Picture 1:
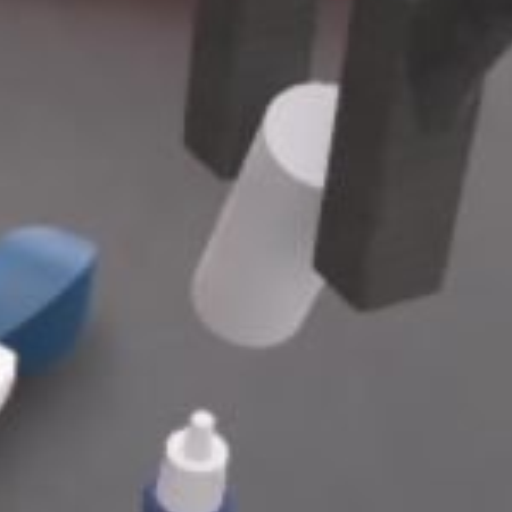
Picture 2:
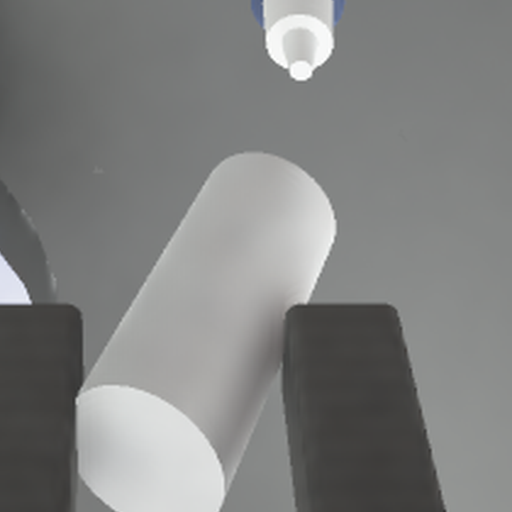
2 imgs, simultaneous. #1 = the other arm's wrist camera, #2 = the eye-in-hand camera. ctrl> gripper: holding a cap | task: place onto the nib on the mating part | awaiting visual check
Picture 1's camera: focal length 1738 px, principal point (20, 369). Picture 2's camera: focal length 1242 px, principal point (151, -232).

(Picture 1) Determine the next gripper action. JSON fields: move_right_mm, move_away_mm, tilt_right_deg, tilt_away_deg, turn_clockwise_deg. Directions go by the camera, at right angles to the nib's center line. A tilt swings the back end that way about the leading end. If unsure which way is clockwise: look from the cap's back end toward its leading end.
{"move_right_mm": -2.6, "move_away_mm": 2.8, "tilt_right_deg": -9, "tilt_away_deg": 17, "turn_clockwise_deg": 0}
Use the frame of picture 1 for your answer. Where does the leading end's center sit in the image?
(247, 298)
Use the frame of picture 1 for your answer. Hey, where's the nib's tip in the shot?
(202, 419)
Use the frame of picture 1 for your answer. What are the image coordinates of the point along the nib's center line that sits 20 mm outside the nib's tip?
(224, 302)
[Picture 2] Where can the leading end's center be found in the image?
(269, 210)
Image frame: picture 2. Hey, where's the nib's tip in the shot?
(300, 70)
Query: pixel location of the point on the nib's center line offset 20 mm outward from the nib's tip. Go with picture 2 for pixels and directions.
(306, 185)
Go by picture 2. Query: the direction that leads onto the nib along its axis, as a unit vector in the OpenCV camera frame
[0.08, -0.37, 0.93]
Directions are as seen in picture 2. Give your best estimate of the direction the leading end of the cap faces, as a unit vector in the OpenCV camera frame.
[0.39, -0.29, 0.87]
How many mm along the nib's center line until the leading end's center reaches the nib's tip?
23.5 mm
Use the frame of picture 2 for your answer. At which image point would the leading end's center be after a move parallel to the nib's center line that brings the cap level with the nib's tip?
(268, 72)
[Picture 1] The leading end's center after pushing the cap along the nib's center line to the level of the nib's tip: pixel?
(220, 437)
